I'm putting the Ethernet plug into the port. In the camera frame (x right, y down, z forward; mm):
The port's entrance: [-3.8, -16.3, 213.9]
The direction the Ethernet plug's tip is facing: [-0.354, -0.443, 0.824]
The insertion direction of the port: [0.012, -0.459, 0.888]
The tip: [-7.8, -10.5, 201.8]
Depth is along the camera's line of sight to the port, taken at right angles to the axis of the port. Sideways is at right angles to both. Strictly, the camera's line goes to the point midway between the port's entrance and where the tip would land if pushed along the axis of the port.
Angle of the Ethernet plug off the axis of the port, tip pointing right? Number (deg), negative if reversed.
-21

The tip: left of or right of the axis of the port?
left

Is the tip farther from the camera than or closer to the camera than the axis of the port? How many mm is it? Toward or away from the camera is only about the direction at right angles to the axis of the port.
0.0 mm
